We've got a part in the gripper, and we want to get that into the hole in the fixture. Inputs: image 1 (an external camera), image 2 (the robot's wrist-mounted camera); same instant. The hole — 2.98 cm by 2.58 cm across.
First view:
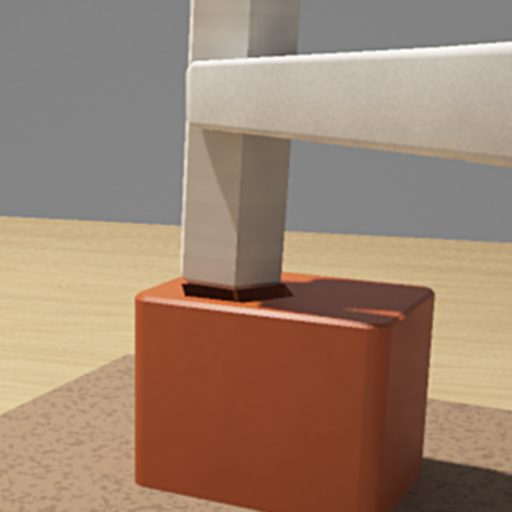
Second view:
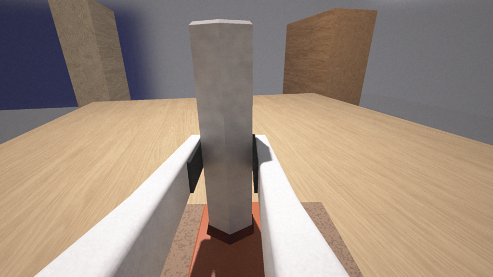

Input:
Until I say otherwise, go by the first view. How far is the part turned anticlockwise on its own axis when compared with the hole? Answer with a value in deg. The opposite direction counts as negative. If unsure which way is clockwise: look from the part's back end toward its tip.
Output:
-1

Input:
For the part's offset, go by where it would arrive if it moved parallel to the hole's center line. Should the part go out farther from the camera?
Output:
No

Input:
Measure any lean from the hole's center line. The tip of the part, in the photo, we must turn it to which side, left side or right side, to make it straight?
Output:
right

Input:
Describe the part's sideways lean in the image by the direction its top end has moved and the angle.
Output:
Right, 2°

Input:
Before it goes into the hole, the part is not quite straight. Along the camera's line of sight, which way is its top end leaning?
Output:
Toward the camera
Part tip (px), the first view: [229, 277]
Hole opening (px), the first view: [236, 289]
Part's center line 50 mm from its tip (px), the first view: [241, 62]
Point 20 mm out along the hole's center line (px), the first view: [238, 206]
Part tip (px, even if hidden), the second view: [231, 217]
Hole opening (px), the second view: [231, 223]
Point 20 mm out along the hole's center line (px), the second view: [230, 194]
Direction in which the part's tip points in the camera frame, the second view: [0.01, 0.92, 0.40]
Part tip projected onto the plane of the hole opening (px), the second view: [231, 220]
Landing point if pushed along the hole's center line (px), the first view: [229, 288]
